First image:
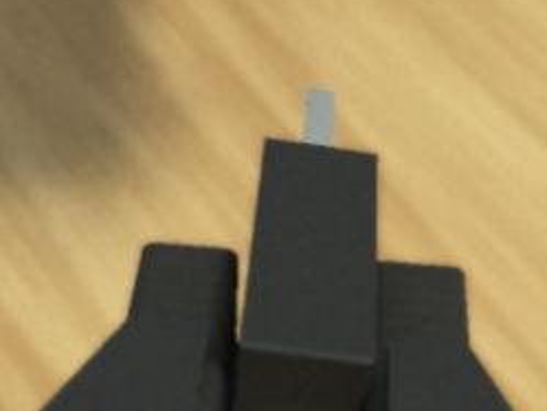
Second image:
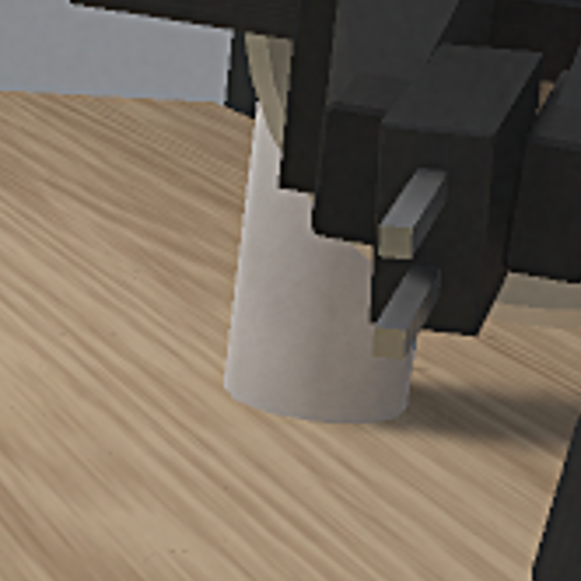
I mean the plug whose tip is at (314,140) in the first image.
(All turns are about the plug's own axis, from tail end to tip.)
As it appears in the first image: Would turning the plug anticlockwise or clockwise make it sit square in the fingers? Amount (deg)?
Anticlockwise, 4 deg
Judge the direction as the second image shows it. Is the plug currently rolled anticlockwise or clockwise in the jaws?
Anticlockwise
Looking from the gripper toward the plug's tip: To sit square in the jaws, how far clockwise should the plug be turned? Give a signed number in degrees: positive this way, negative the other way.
-4
